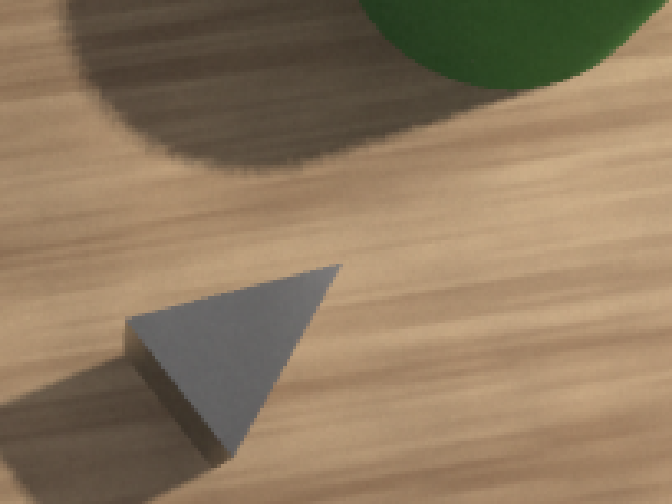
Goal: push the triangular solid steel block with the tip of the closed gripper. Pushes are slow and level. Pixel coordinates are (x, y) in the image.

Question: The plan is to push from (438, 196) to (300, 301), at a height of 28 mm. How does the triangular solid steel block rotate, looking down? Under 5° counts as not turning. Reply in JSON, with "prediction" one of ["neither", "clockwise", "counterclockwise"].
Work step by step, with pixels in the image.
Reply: In the image, it goes mostly left.
The center of mass is at (223, 361). Projected to the push's height, it's at (226, 356).
The push's line passes through the center of mass.
Pushing left, through the center of mass, slides it with almost no turn.
Answer: {"prediction": "neither"}
